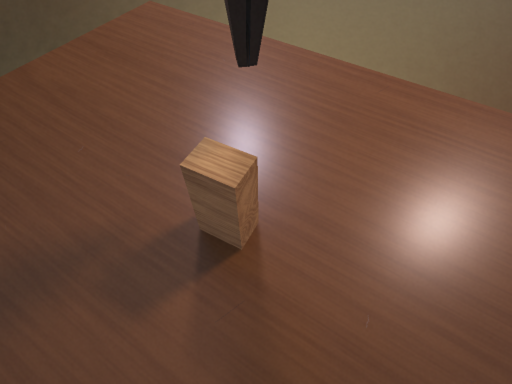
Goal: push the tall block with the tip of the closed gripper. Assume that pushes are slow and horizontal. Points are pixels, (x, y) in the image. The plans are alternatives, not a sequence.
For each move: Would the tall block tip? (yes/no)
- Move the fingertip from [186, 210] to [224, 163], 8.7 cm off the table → yes
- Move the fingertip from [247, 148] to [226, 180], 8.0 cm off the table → yes
